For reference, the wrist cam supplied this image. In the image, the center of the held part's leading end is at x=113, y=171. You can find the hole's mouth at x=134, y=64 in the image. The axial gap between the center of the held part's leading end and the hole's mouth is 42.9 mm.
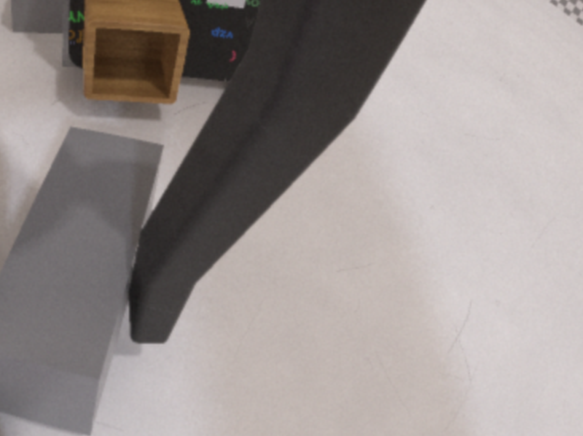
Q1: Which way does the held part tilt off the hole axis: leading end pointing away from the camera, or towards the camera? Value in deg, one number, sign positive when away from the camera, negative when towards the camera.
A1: +7

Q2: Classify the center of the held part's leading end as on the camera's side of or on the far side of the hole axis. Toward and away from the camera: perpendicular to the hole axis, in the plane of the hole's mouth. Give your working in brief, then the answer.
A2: Leading end at x=113, y=171, hole at x=134, y=64
Gap along the axis ≈ 42.9 mm
Pushed straight in, it lands at x=107, y=93
Its miss has a component of 26.5 px away from the camera
Scale that way ≈ 2.26 px/mm
Offset = 26.5 / 2.26 = 11.7 mm
Final answer: far side

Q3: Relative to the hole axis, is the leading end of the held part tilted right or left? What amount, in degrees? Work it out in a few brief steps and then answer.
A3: Leading end at x=113, y=171
50 mm back along its center line: x=70, y=290
If it were straight, that would be at x=120, y=305
The difference has a component of 47.4 px left
At about 3.94 px/mm, that's 47.4 / 3.94 = 12.0 mm
Its rear end leans asin(12.0 / 50) = 14° that way, so its leading end points right
Final answer: 14° right
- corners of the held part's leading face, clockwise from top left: x=70, y=126, x=164, y=145, x=151, y=213, x=68, y=195
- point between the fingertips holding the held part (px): x=63, y=313
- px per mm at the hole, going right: 2.9
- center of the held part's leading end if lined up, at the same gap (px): x=145, y=140
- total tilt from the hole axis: 15°
